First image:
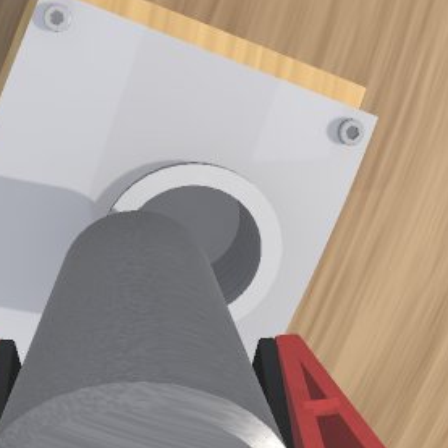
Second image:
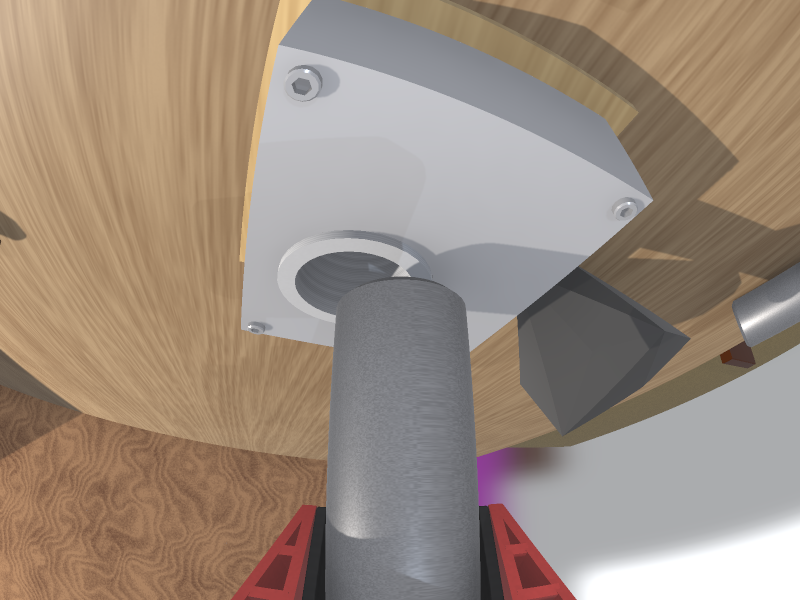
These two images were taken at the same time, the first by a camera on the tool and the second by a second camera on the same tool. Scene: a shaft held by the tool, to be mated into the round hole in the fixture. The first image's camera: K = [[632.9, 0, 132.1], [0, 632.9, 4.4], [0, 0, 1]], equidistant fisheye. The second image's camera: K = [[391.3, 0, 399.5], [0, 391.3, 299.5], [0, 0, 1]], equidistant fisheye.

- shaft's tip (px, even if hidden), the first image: x=136, y=278
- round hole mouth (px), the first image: x=191, y=253
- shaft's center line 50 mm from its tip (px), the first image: x=136, y=386
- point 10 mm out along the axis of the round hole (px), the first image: x=196, y=268
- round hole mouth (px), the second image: x=354, y=289
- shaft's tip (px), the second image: x=401, y=306
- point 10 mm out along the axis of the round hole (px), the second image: x=351, y=322
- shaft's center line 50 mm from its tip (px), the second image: x=402, y=519
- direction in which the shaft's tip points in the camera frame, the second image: [0.00, -0.88, 0.48]
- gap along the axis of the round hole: 7.2 mm
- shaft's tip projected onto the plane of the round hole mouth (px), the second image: x=401, y=282
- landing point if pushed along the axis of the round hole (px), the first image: x=135, y=267
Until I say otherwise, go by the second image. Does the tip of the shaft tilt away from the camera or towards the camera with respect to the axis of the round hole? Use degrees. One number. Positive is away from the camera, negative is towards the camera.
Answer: -3
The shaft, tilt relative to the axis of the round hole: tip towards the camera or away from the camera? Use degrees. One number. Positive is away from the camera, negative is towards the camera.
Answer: -3
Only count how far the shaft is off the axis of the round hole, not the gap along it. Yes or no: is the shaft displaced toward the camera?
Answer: Yes
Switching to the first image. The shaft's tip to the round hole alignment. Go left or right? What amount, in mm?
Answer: right, 12.8 mm
